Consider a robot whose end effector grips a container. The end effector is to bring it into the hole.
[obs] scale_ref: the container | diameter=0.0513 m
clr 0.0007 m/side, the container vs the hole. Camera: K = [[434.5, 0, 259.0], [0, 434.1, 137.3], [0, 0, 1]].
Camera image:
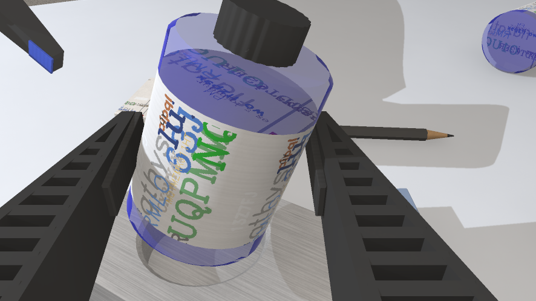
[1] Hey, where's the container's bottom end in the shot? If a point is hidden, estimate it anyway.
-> (196, 214)

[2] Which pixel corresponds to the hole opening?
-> (204, 230)

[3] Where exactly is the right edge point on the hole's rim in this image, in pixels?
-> (264, 222)

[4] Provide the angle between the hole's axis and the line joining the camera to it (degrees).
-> 44°

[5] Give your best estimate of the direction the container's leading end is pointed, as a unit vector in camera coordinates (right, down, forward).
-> [-0.32, 0.81, 0.49]

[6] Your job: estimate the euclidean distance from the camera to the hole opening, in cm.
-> 19.0 cm

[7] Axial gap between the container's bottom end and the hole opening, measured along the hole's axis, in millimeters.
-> 22 mm

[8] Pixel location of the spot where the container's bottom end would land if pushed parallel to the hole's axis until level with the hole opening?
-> (201, 254)

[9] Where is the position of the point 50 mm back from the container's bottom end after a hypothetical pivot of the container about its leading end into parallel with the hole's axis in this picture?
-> (183, 96)

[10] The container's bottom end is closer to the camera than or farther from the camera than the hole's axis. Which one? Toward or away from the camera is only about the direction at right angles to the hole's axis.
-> closer

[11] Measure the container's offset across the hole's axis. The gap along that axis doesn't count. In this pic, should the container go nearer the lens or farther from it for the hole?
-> Farther

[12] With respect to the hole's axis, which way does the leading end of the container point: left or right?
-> left

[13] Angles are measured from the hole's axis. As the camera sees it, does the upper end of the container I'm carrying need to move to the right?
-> No
